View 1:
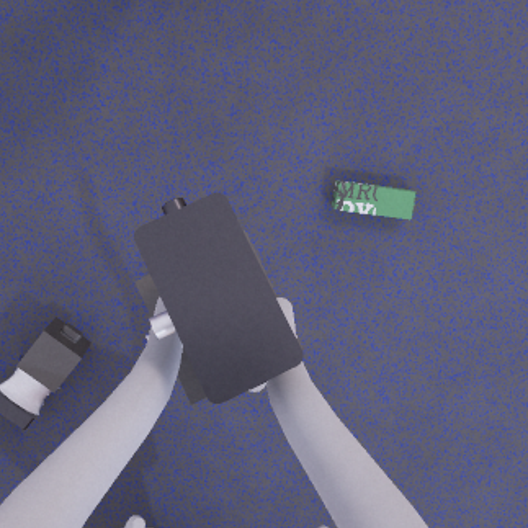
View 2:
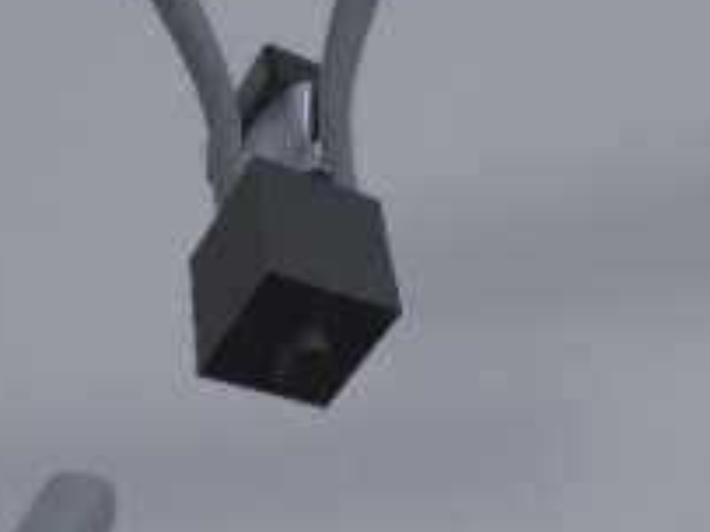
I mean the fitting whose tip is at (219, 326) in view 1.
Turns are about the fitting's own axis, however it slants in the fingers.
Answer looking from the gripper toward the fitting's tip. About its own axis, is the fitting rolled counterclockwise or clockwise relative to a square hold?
counterclockwise
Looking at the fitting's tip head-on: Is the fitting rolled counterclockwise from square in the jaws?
no
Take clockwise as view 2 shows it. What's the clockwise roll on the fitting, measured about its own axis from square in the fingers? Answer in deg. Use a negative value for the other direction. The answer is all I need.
28
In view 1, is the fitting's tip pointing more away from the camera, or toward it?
away
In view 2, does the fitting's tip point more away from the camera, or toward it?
toward
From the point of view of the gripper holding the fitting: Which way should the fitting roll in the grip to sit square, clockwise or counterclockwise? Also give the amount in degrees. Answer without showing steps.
28° clockwise
